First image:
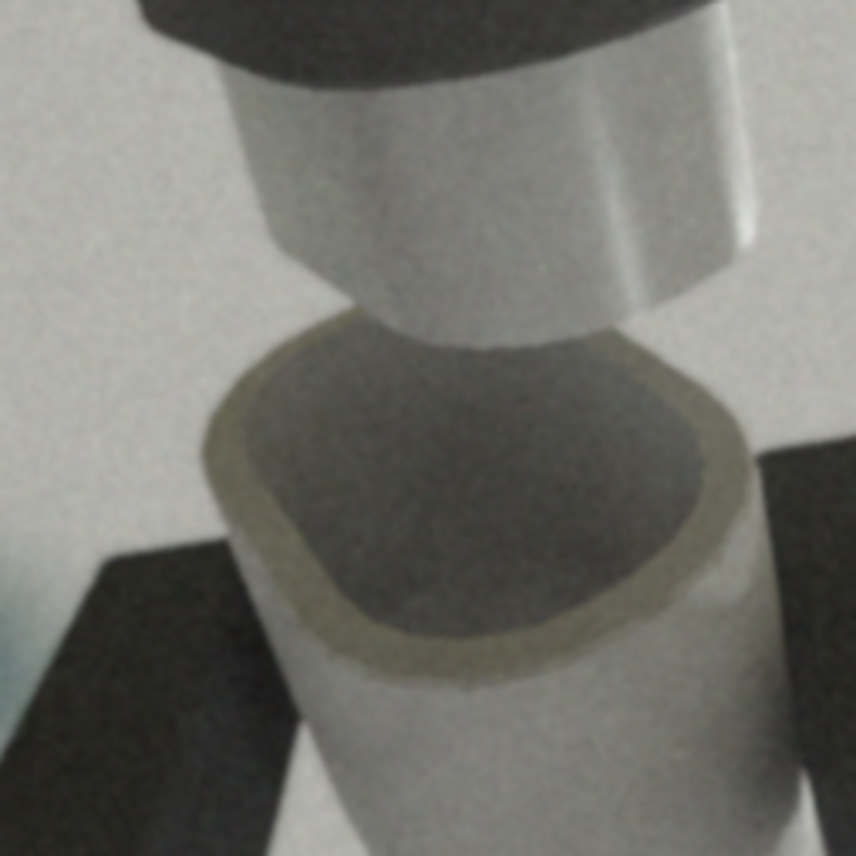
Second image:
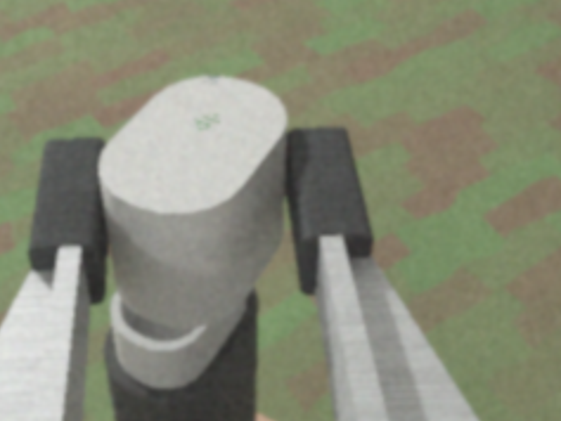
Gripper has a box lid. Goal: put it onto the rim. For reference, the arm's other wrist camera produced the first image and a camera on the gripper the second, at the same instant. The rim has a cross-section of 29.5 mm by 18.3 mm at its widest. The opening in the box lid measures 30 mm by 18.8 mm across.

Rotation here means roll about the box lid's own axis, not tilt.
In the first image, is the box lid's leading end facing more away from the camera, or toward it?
toward
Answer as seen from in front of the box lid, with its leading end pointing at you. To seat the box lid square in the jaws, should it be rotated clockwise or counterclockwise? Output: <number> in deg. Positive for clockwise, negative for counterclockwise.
+32
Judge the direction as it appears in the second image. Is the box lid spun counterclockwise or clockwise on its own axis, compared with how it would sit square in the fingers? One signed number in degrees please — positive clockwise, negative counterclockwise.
+32
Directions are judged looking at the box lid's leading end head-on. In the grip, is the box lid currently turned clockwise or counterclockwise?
counterclockwise
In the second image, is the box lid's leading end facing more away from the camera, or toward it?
away
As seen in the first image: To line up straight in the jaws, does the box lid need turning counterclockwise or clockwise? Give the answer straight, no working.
clockwise
